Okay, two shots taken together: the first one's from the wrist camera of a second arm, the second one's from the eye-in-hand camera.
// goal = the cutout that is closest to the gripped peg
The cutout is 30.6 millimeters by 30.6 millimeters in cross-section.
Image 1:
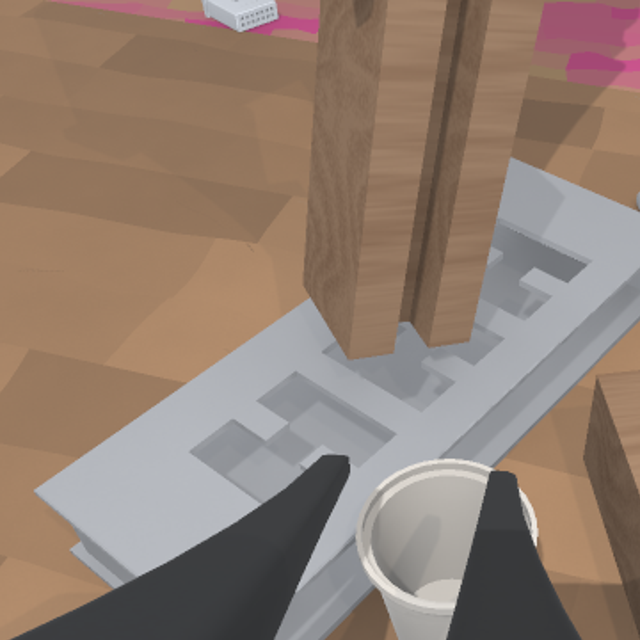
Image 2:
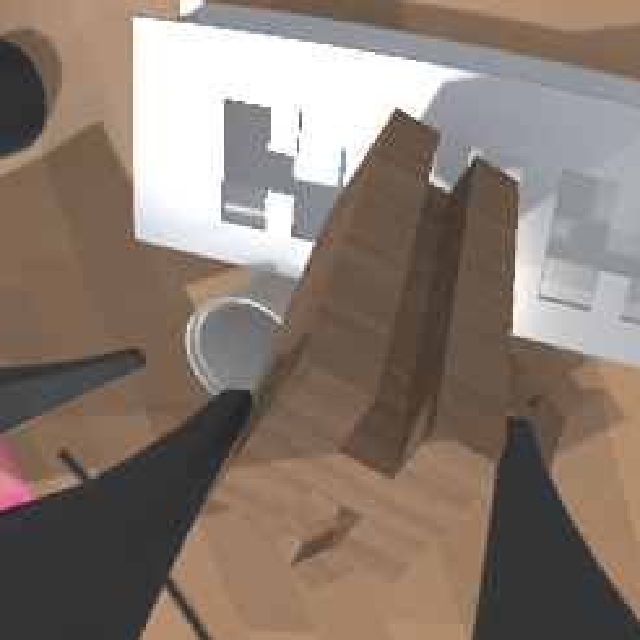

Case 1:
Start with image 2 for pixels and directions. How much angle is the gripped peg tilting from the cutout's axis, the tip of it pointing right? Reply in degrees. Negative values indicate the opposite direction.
-11
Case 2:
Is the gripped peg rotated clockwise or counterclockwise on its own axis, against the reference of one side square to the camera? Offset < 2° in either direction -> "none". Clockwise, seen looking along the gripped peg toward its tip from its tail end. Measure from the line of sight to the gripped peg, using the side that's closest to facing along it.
clockwise
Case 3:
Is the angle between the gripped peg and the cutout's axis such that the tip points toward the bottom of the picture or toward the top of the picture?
up
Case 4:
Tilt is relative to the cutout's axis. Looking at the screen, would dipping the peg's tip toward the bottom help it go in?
Yes
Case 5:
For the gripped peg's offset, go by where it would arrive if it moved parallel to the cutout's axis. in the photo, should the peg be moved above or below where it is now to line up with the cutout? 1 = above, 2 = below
2
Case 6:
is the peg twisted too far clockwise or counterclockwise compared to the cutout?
clockwise
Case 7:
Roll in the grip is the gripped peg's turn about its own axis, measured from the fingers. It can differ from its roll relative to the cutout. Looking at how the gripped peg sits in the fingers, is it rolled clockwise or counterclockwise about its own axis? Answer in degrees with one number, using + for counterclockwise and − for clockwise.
-30
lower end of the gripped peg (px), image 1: (385, 313)
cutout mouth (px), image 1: (414, 345)
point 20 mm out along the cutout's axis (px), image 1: (410, 277)
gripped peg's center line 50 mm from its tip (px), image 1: (415, 95)
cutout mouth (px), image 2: (444, 210)
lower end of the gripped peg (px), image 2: (420, 198)
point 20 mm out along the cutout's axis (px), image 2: (415, 246)
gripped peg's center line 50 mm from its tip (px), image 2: (386, 335)
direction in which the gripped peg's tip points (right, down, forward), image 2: [0.08, -0.59, 0.81]
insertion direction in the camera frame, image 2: [0.27, -0.50, 0.83]
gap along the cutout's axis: 9.0 mm
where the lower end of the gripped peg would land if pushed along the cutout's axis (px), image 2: (433, 183)
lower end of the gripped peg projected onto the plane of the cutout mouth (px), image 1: (387, 342)
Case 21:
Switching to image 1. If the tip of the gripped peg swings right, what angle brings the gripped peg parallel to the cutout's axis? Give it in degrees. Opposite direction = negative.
11
